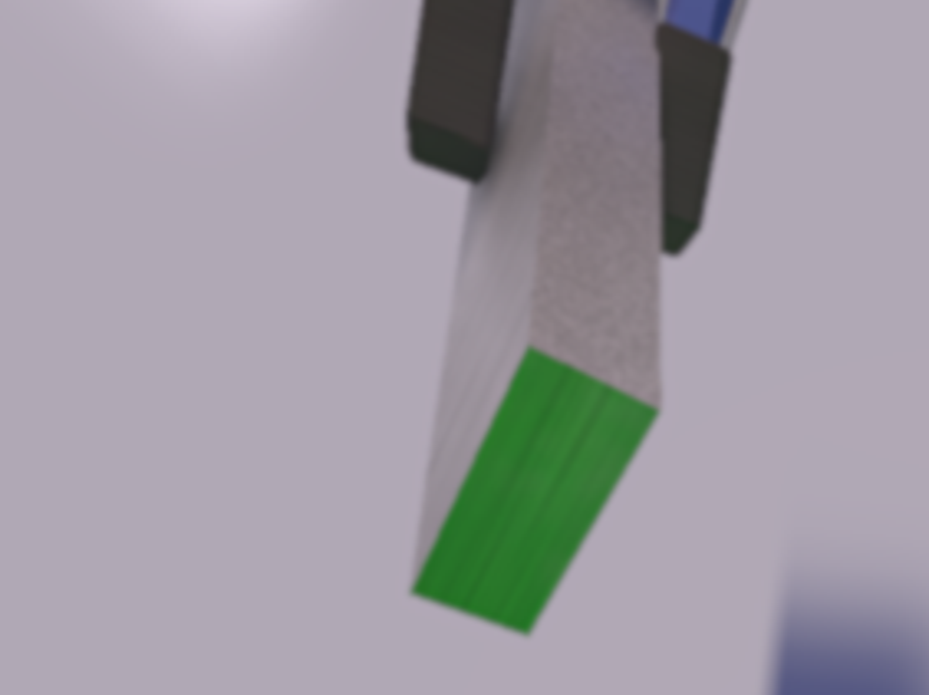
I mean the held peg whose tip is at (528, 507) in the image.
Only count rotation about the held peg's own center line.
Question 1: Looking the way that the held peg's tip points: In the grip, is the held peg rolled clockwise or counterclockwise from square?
counterclockwise

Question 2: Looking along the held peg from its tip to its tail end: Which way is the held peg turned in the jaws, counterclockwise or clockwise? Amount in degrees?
11 deg clockwise

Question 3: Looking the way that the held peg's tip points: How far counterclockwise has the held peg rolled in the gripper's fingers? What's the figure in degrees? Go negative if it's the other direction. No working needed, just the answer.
11

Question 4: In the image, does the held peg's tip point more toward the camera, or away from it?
toward

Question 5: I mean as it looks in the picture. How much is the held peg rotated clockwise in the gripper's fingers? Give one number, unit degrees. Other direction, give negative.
11
